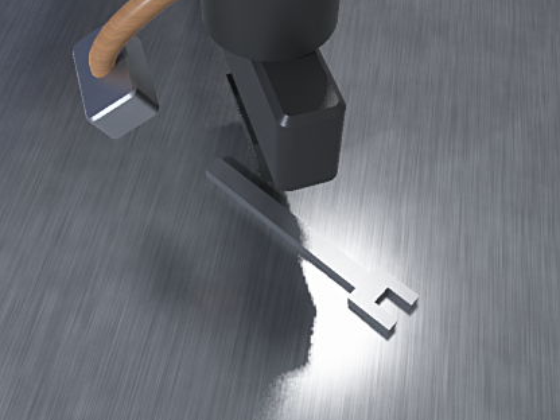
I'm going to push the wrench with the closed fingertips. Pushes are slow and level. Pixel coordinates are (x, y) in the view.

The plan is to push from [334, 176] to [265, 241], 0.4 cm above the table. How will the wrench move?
It slides, and turns counterclockwise by about 25° (seen from above).
